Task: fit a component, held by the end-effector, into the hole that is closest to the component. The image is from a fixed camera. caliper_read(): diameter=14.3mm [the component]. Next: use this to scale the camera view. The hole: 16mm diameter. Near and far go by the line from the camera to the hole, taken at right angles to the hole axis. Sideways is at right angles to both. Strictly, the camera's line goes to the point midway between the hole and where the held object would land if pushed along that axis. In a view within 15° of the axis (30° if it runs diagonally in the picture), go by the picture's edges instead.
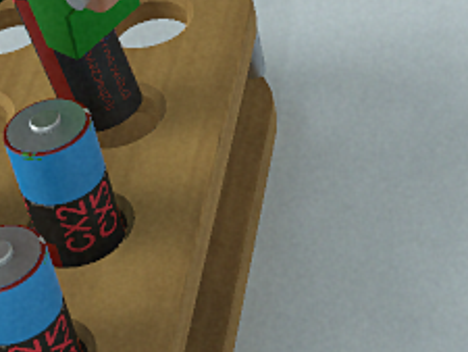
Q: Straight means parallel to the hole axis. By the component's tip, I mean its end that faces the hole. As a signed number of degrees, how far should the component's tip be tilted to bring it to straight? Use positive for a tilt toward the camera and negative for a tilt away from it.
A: -8°

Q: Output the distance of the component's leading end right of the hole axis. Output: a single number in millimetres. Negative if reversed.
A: -1

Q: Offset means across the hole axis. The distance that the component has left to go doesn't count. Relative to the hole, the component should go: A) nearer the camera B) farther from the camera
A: B

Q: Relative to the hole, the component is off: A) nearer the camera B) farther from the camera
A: A

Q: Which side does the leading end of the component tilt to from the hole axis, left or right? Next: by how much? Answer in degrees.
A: right, 6°

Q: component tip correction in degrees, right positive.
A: -6

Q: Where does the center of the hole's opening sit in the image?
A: (115, 114)

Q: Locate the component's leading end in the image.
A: (106, 110)

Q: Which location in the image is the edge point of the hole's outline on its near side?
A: (123, 140)

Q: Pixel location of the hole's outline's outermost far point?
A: (108, 89)

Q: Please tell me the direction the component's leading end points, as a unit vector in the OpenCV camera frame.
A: [0.23, 0.84, 0.49]

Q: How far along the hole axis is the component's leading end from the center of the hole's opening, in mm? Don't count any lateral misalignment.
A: 2 mm

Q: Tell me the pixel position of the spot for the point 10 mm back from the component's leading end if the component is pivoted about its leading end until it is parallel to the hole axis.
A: (94, 69)
